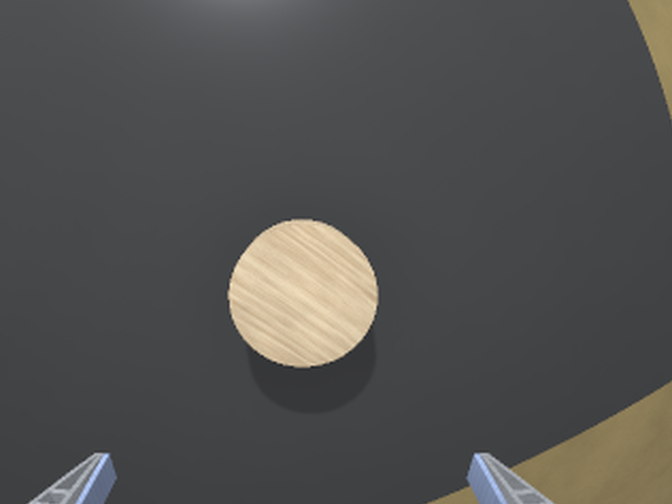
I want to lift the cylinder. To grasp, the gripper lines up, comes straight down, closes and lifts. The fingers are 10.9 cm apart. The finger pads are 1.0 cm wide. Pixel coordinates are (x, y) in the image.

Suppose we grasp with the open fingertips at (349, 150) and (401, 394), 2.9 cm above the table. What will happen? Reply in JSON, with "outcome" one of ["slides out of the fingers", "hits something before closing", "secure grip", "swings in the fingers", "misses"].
{"outcome": "misses"}
